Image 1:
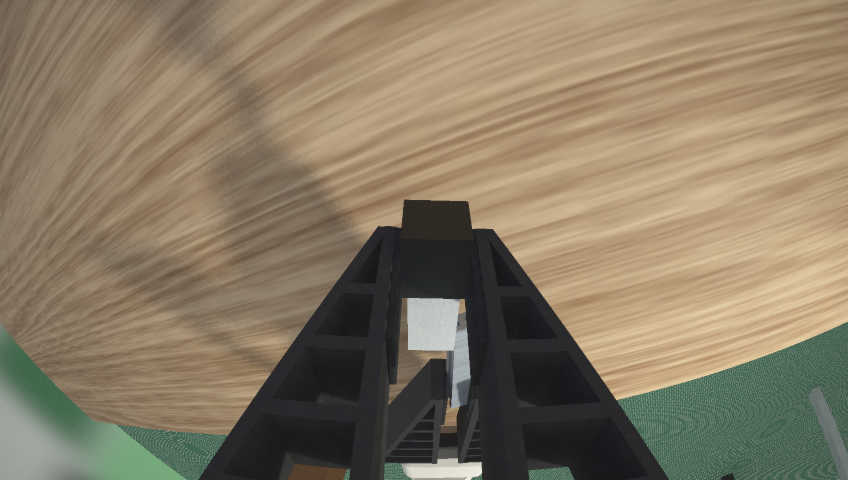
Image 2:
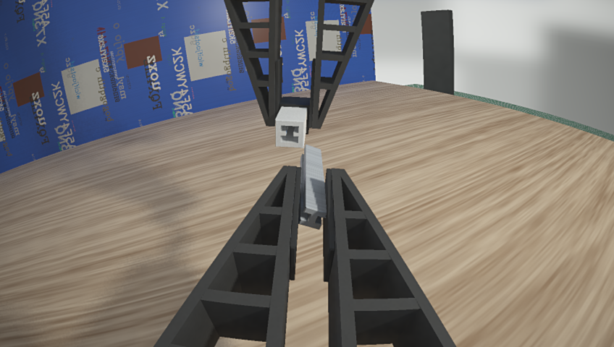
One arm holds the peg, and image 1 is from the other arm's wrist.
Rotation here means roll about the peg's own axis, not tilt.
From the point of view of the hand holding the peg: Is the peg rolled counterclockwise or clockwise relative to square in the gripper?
Clockwise
